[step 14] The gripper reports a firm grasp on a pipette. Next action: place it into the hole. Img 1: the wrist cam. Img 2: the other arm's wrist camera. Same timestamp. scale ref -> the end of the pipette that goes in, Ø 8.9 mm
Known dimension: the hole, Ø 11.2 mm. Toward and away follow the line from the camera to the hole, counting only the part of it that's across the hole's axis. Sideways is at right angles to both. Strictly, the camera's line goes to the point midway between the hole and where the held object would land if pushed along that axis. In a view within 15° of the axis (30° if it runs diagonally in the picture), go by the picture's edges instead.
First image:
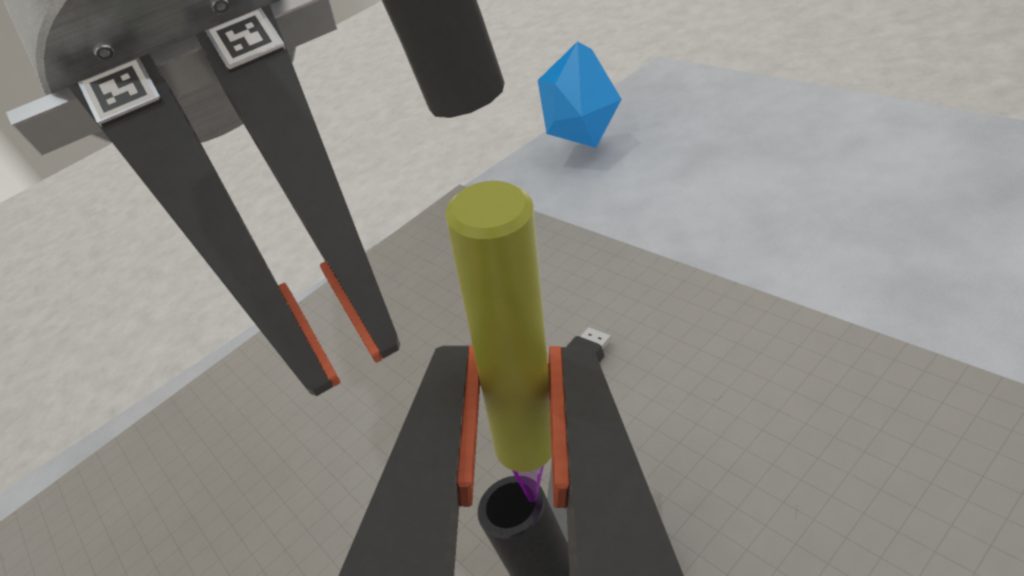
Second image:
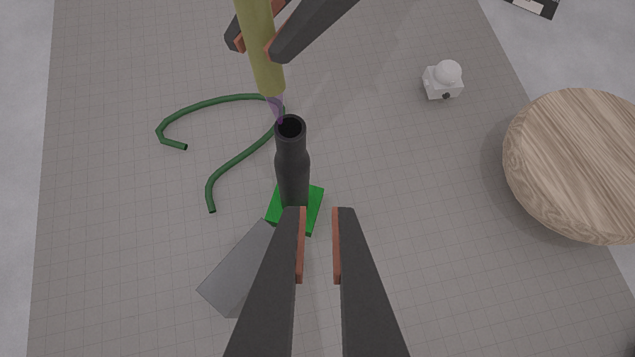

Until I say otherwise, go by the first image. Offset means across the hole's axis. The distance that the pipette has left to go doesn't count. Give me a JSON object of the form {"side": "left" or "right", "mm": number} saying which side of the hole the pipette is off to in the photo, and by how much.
{"side": "right", "mm": 4.8}
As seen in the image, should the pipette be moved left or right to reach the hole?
Left
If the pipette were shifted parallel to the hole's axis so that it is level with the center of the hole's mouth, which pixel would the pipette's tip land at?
(532, 499)
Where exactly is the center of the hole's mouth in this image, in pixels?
(510, 504)
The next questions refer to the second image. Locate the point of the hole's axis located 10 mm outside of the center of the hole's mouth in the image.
(289, 115)
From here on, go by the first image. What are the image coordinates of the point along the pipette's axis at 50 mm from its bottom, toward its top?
(510, 350)
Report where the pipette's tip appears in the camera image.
(532, 498)
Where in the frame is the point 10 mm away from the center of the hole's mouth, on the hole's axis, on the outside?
(496, 477)
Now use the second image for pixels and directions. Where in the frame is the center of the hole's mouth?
(289, 127)
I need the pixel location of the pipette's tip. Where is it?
(280, 122)
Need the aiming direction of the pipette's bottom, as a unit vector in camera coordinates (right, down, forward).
[0.07, 0.55, 0.83]
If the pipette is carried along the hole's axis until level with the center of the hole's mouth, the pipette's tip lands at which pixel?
(280, 123)
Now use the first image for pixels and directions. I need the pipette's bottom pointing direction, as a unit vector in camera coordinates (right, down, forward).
[0.09, 0.69, 0.72]
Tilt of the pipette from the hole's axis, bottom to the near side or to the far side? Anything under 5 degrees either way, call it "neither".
far side
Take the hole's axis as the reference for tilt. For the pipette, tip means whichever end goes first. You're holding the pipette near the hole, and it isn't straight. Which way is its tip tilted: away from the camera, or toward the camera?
away
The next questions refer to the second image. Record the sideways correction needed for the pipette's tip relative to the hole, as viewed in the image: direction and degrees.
Left, 5°
